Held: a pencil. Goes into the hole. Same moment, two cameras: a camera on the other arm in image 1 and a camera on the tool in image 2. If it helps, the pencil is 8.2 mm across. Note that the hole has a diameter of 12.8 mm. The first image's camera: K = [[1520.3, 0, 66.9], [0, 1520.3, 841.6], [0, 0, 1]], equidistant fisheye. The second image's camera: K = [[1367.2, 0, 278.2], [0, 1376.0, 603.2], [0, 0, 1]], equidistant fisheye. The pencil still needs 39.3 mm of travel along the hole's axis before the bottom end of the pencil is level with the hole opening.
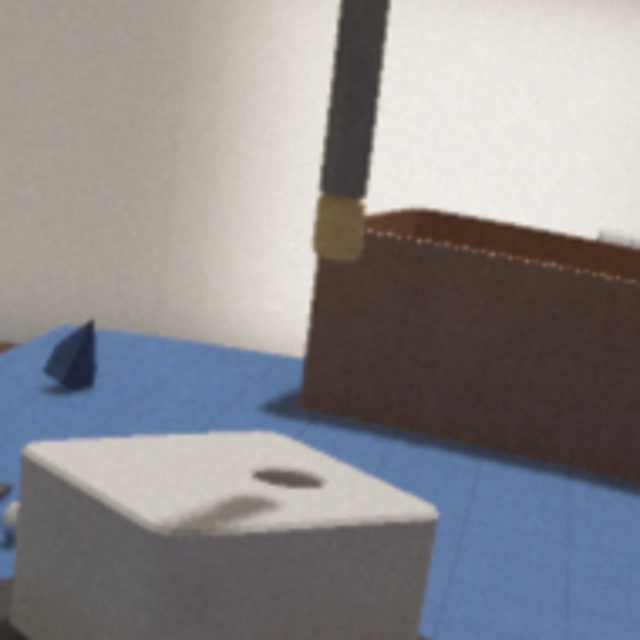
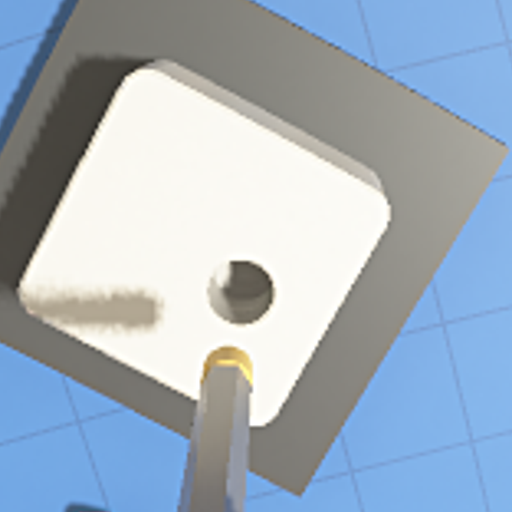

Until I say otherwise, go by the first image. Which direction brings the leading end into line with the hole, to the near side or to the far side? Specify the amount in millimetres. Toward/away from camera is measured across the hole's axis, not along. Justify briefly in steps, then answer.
The first image: leading end at (334, 258), hole at (288, 477)
The second image: leading end at (228, 367), hole at (240, 293)
Let g be the gap along the axis, d the offset away from the first image's camera, and s the offset to the right in the first image
s ≈ 3.2 mm
In the first image it looks 37.5 mm out along the axis: 0.97 g + 0.26 d = 37.5
In the second image it looks 0.4 mm across the axis (right is positive): 0.82 d + 0.57 s = 0.4
Solving: g = 39.1 mm, d = -1.7 mm
=> Far side, 1.7 mm
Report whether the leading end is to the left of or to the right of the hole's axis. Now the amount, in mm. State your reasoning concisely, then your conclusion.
Leading end at (334, 258), hole at (288, 477)
Gap along the axis ≈ 39.3 mm
Pushed straight in, it lands at (306, 482)
Its miss has a component of 18.8 px right
Scale that way ≈ 5.8 px/mm
Offset = 18.8 / 5.8 = 3.2 mm
=> Right, 3.2 mm
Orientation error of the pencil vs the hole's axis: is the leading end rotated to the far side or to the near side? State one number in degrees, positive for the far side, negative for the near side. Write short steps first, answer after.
If it were straight, the pencil would be seen about 84° from end-on
It's seen about 84° from end-on
Its tail end leans 84 - 84 = 0°
=> 0
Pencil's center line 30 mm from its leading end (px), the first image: (356, 81)
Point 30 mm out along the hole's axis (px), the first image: (309, 308)
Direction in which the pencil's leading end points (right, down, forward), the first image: [-0.08, 0.87, 0.48]
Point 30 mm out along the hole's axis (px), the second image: (232, 332)
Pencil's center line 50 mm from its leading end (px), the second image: (215, 473)
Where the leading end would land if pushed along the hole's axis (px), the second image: (238, 312)
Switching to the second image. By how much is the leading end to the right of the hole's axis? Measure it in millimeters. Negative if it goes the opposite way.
-0.3
